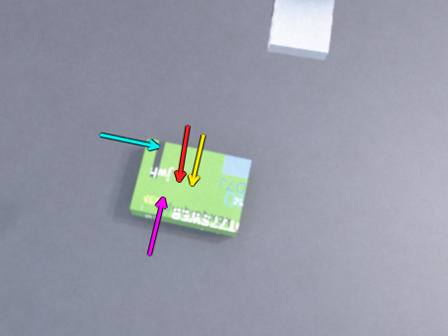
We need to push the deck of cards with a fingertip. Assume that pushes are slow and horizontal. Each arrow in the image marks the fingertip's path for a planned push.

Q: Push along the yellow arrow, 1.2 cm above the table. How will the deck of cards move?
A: It slides along with almost no turn.
